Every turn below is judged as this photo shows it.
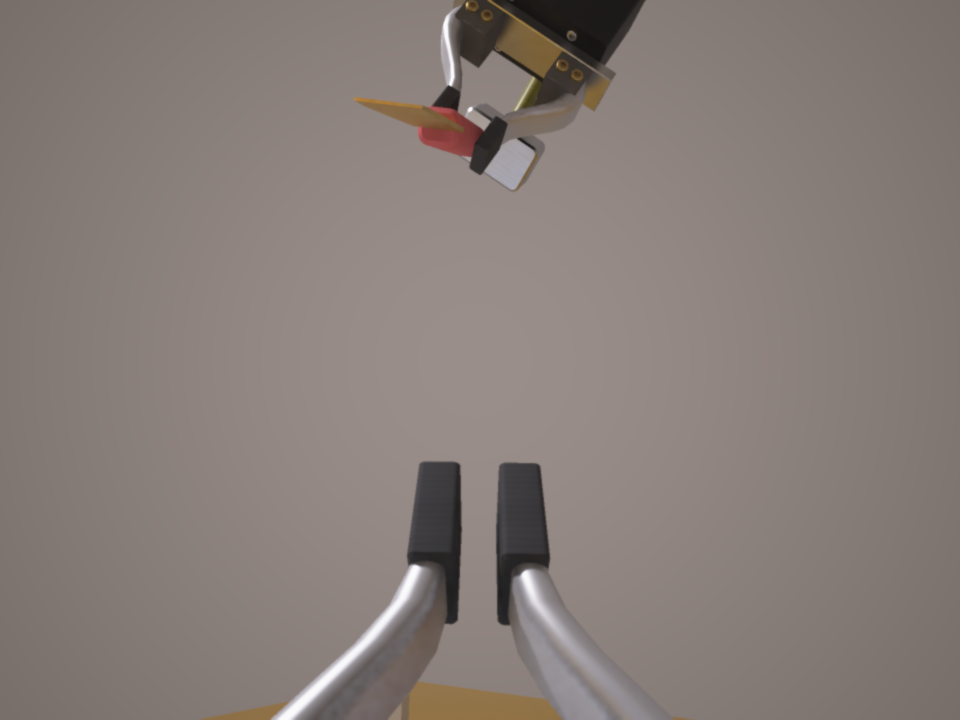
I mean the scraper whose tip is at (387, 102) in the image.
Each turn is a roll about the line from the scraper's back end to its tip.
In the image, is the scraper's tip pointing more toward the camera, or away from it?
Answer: Toward
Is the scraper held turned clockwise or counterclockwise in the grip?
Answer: Counterclockwise
